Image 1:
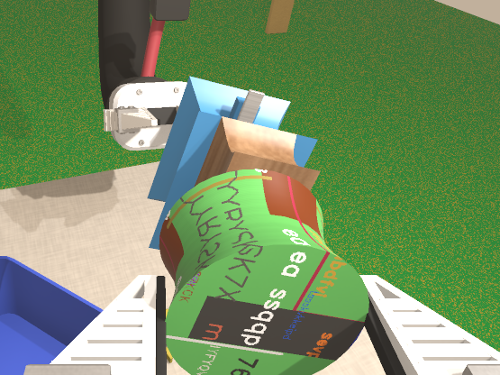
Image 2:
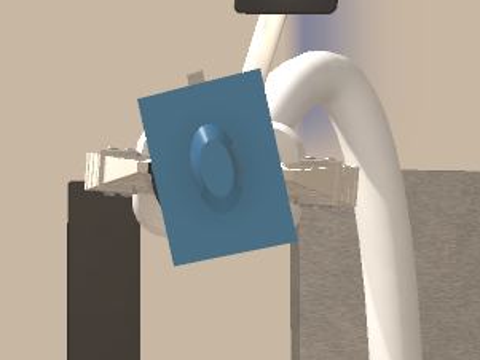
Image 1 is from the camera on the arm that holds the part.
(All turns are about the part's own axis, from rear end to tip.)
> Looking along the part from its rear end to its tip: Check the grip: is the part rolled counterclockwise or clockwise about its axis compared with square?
clockwise
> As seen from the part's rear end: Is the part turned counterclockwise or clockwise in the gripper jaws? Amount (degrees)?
clockwise, 16°
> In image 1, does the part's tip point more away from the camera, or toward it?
away
